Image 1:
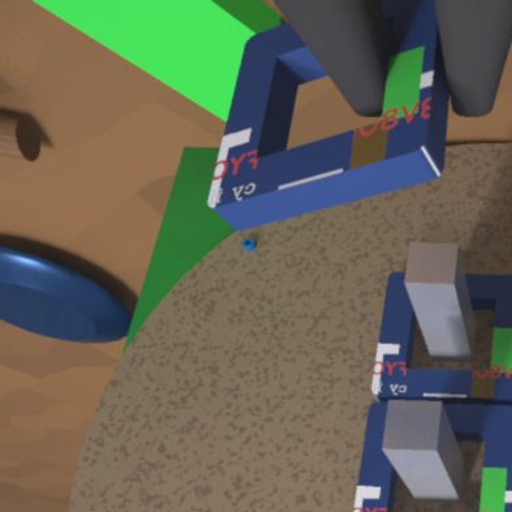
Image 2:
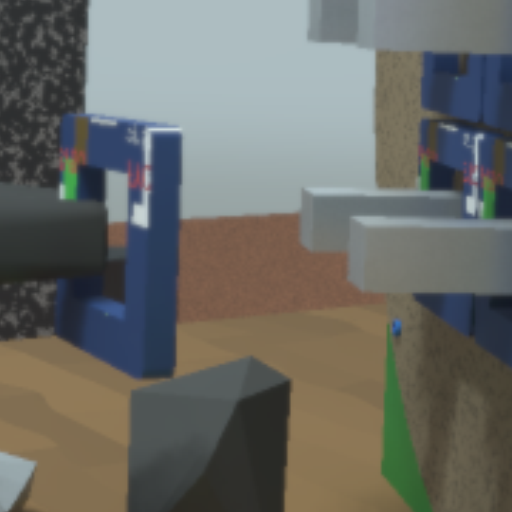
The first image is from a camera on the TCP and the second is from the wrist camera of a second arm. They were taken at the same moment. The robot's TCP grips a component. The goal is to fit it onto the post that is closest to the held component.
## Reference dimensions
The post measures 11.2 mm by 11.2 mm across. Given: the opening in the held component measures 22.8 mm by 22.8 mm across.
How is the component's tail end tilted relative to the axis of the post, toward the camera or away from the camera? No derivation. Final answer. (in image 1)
Away

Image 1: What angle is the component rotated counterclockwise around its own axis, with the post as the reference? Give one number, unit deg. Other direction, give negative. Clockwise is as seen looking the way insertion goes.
+2

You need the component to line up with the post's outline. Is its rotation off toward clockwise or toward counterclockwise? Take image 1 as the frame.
It's off toward counterclockwise.

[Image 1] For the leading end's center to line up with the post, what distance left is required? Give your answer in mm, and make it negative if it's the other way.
-7.1

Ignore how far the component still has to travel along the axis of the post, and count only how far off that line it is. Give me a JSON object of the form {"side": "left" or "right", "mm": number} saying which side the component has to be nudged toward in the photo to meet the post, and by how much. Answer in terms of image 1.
{"side": "right", "mm": 7.1}

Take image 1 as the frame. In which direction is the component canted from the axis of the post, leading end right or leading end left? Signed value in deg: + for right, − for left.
+16

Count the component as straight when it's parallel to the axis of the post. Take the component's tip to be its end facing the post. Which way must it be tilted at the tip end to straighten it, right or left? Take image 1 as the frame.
left
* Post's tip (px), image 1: (431, 262)
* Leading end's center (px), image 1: (346, 116)
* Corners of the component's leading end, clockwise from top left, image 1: (268, 66), (458, 0), (444, 178), (232, 234)
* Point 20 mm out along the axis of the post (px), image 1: (412, 194)
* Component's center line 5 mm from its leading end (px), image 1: (327, 89)
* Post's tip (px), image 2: (356, 253)
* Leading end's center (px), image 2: (130, 237)
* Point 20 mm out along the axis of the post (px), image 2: (241, 251)
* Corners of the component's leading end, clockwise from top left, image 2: (91, 113), (184, 126), (176, 380), (84, 334)
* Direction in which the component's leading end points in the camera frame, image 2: [0.91, 0.03, 0.41]
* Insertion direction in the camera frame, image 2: [0.99, 0.03, 0.13]
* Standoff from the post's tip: 39.7 mm
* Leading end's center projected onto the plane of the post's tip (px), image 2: (366, 241)
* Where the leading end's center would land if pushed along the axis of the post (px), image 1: (402, 272)
